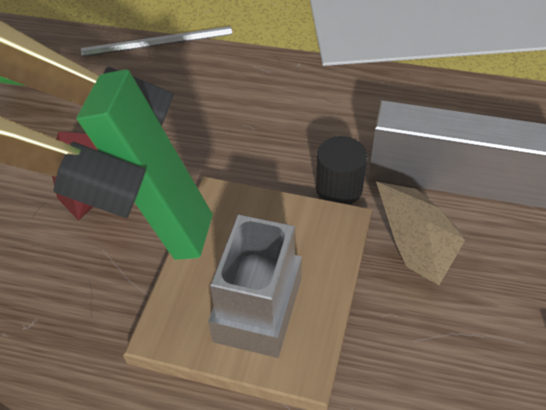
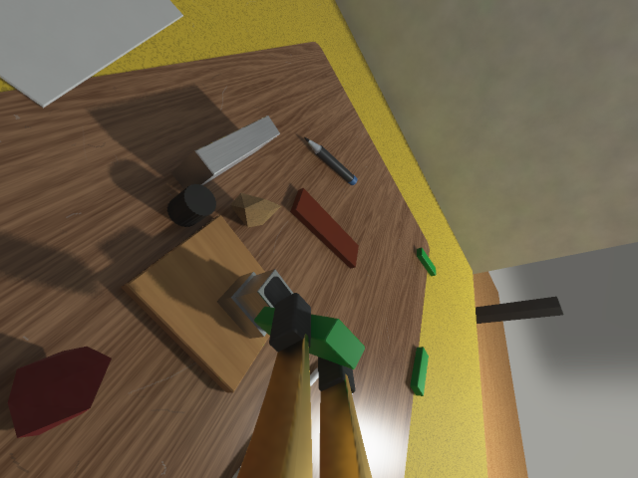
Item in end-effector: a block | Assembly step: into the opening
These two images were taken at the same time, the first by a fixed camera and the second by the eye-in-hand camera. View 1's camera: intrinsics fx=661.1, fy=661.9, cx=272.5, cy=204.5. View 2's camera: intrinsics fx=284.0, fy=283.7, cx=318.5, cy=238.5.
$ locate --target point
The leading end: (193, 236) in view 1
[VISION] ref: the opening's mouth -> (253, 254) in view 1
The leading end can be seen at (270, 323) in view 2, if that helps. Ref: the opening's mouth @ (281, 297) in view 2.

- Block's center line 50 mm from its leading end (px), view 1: (117, 115)
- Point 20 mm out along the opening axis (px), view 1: (250, 215)
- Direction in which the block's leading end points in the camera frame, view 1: [0.32, 0.66, 0.68]
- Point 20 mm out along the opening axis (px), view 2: (307, 291)
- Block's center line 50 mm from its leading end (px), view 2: (332, 340)
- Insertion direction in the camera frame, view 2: [-0.76, 0.28, 0.59]
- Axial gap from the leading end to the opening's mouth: 4 mm
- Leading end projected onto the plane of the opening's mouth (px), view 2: (265, 324)
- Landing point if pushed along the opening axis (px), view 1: (195, 244)
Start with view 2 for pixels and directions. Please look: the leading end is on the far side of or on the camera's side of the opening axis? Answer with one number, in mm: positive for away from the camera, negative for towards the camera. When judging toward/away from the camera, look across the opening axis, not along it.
-14
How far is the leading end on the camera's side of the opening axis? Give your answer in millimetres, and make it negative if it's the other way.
14
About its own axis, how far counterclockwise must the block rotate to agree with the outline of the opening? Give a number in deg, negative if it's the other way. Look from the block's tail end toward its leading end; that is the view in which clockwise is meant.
-6
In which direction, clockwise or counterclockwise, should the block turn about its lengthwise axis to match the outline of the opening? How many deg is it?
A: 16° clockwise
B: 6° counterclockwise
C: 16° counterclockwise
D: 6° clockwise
D
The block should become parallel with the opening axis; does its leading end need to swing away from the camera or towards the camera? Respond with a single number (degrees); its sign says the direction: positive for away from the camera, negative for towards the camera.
-15
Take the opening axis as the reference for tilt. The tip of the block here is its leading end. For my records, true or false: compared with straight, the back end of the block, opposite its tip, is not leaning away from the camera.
True
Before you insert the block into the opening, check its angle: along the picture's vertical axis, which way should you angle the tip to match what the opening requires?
Down
